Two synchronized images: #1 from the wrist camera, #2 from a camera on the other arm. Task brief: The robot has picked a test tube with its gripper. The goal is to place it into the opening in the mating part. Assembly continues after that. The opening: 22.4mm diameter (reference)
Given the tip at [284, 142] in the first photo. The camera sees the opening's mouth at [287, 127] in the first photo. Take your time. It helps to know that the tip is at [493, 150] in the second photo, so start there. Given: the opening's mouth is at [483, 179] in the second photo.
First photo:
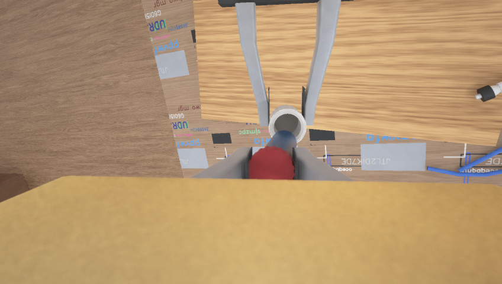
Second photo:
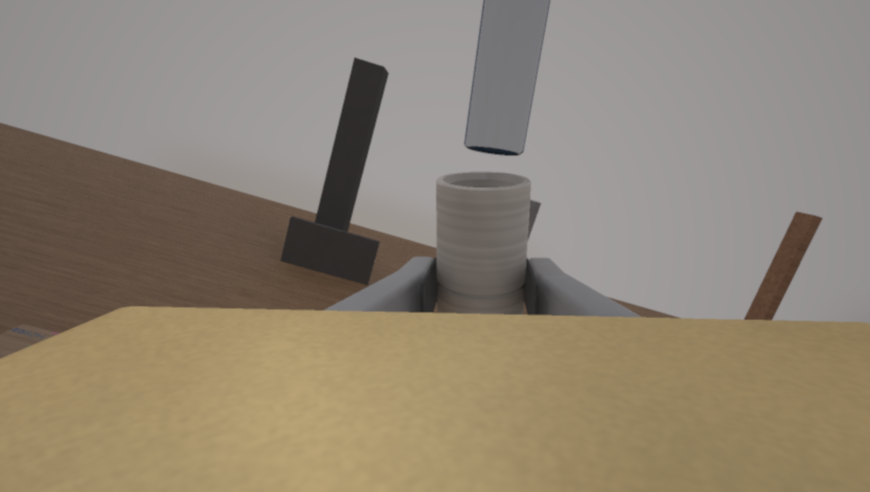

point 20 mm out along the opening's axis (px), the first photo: [288, 131]
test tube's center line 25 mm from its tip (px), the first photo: [280, 149]
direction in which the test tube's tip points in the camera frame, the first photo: [0.21, -0.20, 0.96]
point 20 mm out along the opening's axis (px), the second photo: [484, 115]
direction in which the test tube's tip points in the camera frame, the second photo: [-0.12, 0.94, 0.33]
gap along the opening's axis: 8 mm
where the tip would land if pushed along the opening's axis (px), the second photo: [492, 173]
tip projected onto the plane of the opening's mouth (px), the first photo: [283, 140]
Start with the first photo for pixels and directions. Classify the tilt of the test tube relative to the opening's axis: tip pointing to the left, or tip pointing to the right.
right
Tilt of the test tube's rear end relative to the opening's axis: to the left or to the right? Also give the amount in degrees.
7° left
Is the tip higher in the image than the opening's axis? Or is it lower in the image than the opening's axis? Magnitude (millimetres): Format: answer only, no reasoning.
11 mm lower
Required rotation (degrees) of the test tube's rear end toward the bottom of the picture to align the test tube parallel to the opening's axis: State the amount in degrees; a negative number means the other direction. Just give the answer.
0
